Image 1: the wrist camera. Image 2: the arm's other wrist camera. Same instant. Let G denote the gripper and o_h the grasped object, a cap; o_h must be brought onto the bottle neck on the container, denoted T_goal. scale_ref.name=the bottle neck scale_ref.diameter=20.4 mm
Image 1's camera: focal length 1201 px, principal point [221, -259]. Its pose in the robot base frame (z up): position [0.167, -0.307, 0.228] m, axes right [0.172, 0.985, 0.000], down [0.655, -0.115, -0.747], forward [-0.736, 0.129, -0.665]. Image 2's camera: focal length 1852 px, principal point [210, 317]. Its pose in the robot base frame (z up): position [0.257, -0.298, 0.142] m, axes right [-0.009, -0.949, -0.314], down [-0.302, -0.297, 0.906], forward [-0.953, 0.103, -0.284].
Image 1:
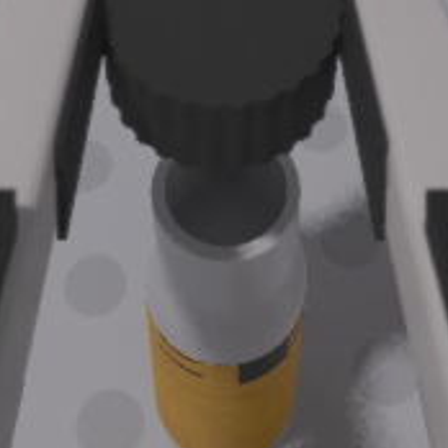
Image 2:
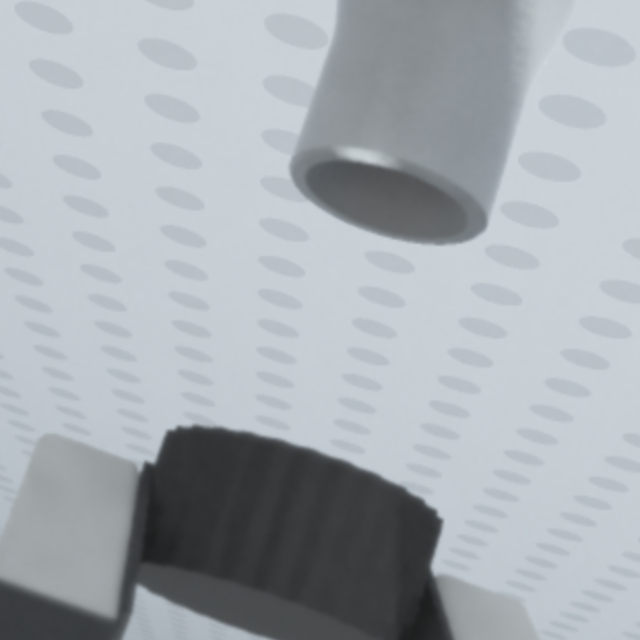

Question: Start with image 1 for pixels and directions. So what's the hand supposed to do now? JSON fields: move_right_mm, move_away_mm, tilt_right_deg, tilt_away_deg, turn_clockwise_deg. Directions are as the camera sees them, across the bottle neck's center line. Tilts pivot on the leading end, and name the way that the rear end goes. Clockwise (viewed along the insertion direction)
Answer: {"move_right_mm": 0.6, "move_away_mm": 0.2, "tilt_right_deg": 0, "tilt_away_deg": 0, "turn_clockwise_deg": 0}
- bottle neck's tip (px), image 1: [225, 186]
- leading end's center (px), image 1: [221, 65]
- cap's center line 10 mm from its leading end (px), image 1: [221, 16]
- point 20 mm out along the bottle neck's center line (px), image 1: [226, 107]
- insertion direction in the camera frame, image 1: [0.00, 0.75, 0.67]
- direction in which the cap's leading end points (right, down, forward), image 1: [0.00, 0.75, 0.67]
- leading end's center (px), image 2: [302, 481]
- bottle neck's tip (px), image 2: [386, 200]
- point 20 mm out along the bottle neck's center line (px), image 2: [325, 387]
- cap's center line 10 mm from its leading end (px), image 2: [269, 582]
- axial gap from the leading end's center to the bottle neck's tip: 29 mm
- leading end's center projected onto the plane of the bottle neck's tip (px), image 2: [392, 202]
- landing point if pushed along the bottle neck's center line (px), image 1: [221, 188]
